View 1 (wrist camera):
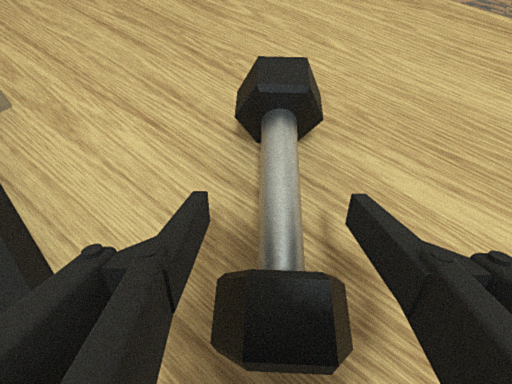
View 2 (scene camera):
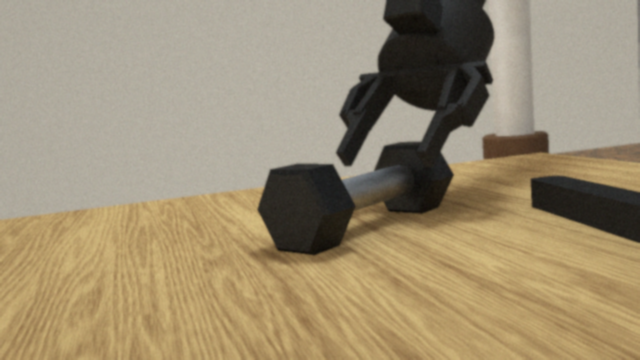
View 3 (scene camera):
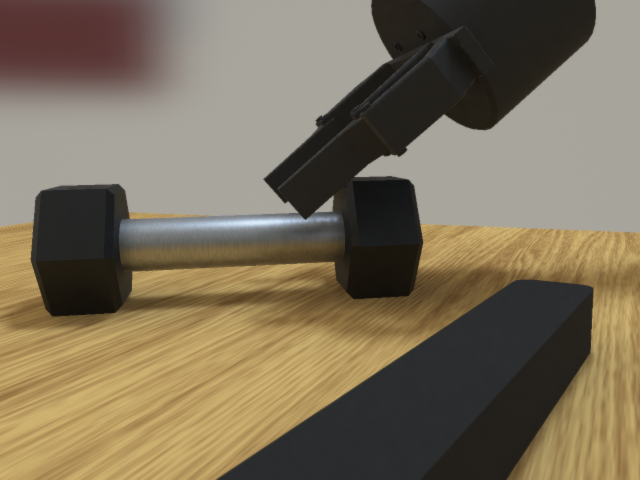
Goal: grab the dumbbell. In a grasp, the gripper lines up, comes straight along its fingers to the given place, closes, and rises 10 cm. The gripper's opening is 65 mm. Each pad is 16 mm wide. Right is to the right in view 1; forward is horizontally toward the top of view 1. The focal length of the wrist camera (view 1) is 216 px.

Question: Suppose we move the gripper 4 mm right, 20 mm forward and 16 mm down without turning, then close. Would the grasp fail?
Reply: No.

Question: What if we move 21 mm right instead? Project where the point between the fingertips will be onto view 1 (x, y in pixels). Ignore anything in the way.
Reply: (324, 208)

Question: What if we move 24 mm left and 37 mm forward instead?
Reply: (230, 144)

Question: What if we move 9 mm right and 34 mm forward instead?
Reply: (293, 149)

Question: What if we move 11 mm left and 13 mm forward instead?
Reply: (255, 183)

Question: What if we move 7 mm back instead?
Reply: (279, 223)

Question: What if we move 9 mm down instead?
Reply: (276, 215)

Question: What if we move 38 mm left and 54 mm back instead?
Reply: (179, 348)
